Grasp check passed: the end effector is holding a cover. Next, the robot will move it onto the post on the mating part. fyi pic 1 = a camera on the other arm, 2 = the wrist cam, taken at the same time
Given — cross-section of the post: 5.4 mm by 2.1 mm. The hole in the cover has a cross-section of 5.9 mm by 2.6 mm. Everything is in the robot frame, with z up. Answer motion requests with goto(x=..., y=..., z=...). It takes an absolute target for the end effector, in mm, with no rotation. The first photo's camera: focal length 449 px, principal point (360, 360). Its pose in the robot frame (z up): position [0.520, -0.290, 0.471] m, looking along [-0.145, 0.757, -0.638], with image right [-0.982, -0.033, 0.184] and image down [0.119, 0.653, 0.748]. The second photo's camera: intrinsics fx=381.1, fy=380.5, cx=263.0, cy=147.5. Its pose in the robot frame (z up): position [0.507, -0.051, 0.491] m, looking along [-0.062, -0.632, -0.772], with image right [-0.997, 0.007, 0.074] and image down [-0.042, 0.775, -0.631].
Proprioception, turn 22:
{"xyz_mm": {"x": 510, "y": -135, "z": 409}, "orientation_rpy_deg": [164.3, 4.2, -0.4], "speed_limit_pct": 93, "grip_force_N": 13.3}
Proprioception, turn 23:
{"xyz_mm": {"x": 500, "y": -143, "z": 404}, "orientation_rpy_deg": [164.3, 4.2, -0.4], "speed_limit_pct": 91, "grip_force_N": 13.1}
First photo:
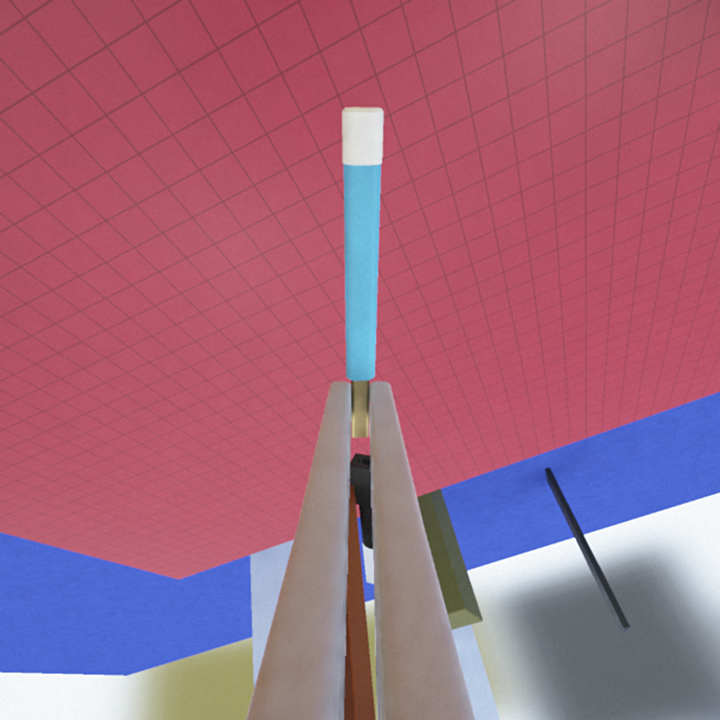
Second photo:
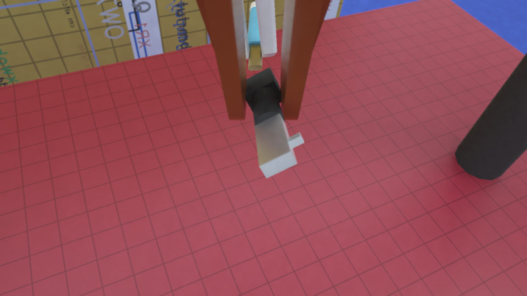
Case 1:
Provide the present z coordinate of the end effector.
404
